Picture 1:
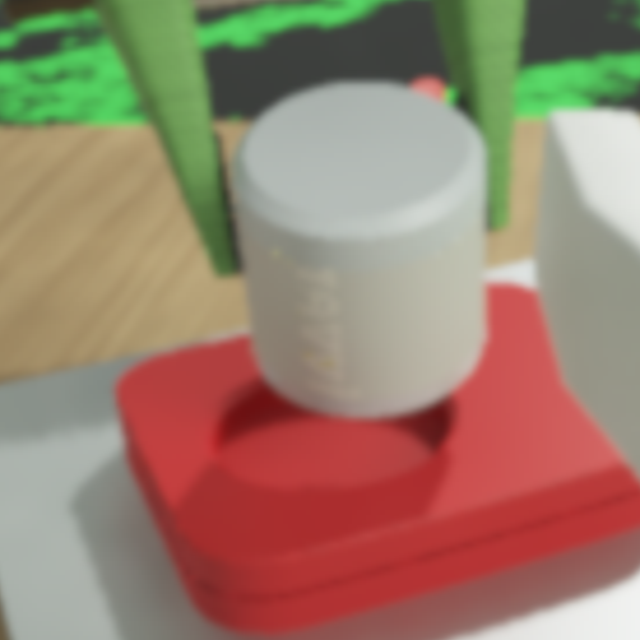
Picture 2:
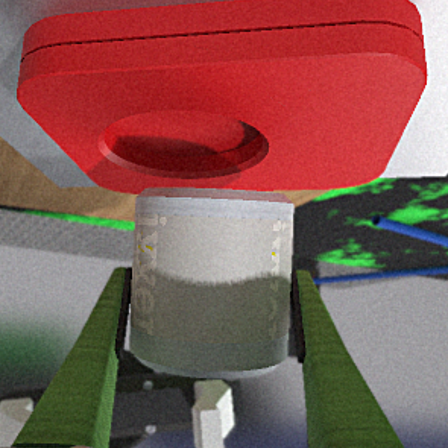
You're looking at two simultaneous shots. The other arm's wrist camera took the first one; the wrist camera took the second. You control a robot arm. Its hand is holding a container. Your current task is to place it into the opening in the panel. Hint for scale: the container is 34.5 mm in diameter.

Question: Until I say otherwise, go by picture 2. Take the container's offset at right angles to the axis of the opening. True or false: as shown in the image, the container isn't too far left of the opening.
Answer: True
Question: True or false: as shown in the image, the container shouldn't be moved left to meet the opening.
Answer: False
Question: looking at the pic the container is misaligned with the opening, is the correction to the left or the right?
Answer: to the left
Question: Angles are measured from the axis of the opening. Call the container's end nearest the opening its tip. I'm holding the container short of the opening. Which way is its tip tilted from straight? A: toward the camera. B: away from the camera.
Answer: A
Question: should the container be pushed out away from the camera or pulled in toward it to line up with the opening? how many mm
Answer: pushed out away from the camera, 2.1 mm
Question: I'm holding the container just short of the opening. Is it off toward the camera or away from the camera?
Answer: It's off toward the camera.
